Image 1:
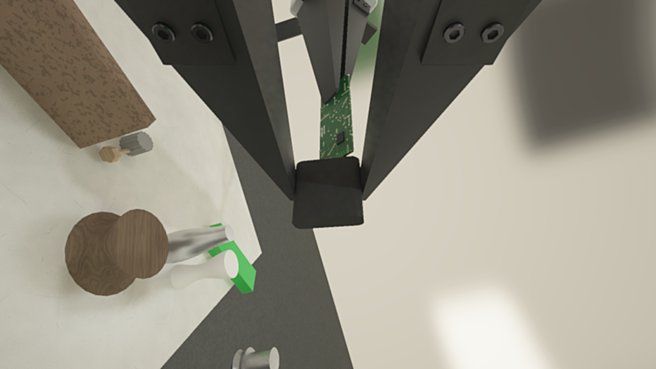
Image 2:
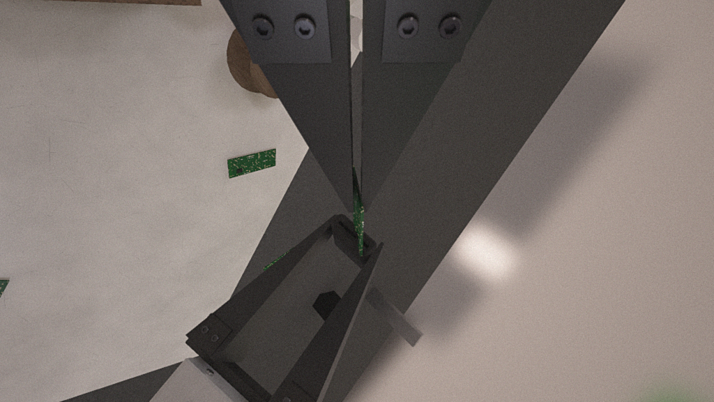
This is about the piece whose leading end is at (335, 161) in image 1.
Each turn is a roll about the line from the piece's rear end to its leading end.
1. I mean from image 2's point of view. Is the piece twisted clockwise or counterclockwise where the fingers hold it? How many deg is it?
counterclockwise, 10°

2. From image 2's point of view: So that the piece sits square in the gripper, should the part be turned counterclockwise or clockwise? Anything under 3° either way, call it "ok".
clockwise

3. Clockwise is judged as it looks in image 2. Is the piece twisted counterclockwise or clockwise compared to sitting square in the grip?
counterclockwise

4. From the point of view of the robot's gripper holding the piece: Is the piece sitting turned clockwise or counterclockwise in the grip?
counterclockwise
